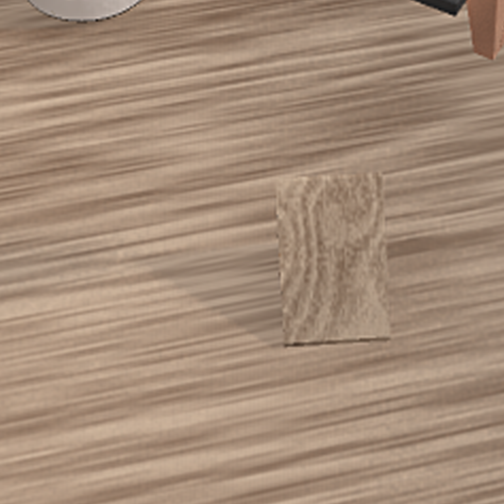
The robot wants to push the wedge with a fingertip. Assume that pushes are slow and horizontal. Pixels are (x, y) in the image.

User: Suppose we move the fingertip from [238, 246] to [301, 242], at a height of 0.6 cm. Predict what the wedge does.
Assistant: It slides, and turns clockwise by about 25° (seen from above).
